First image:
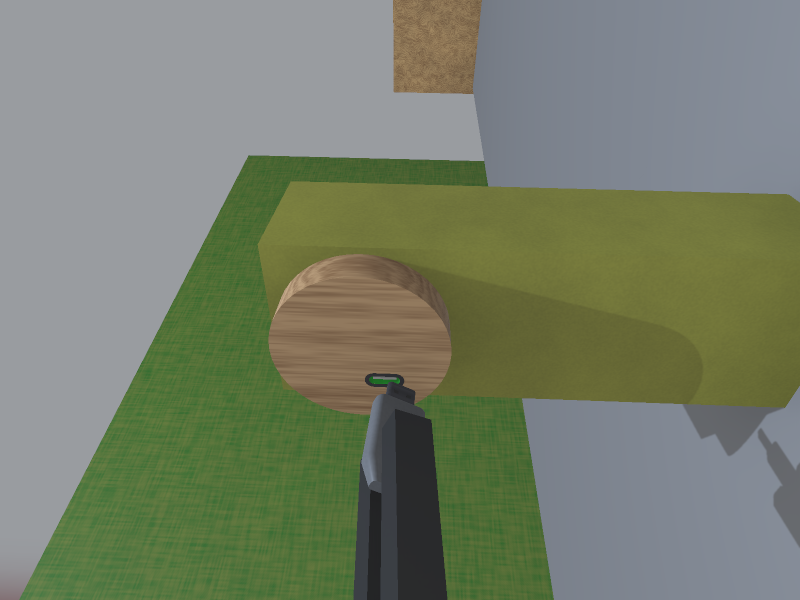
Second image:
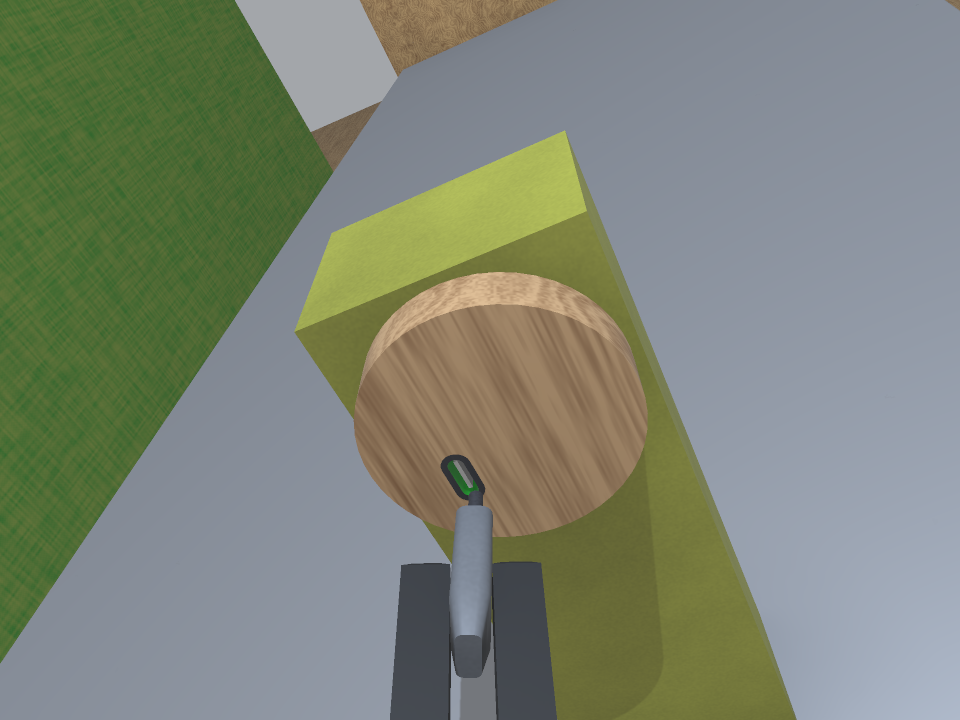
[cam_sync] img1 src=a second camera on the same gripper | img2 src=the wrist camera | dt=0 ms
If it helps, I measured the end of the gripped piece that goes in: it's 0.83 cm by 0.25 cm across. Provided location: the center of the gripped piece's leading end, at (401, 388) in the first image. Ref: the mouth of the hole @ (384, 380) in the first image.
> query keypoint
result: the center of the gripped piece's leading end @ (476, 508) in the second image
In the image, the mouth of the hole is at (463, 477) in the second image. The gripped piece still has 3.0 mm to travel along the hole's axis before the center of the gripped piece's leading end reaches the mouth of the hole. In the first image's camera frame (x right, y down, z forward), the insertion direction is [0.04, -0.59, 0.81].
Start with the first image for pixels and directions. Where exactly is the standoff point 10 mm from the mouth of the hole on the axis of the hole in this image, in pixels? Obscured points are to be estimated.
(382, 407)

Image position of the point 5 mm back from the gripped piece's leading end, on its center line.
(399, 401)

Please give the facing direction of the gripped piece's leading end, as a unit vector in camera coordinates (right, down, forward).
[0.10, -0.59, 0.80]

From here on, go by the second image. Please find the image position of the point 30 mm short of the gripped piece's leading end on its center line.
(469, 646)

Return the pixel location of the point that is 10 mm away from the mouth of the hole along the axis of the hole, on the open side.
(461, 518)

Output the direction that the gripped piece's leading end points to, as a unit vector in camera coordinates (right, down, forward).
[0.03, -0.50, 0.87]

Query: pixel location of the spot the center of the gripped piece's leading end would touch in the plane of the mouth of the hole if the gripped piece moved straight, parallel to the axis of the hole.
(476, 496)

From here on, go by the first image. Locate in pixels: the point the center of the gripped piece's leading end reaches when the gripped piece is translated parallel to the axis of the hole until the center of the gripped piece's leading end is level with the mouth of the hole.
(402, 380)

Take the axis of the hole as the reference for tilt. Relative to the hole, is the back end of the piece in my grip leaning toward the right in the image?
No

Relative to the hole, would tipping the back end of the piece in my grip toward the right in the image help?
Yes

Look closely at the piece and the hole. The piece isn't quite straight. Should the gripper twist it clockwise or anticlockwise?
anticlockwise

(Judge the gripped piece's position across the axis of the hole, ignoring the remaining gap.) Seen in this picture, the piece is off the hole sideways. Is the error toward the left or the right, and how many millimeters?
Toward the right, 4.9 mm

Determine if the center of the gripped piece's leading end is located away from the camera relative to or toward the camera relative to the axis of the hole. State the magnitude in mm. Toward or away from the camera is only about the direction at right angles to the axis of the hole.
toward, 0.5 mm

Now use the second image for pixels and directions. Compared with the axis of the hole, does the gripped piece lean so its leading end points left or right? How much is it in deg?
right, 1°
